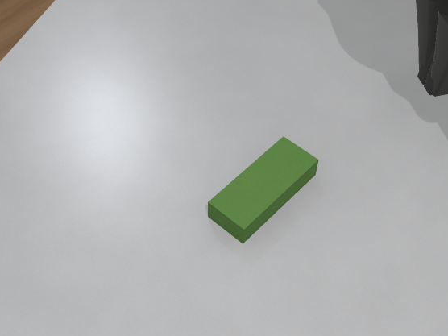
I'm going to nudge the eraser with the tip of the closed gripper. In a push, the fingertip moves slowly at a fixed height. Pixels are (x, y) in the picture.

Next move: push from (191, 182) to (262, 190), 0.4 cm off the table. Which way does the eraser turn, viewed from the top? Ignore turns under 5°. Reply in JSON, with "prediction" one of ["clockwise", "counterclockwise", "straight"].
{"prediction": "counterclockwise"}
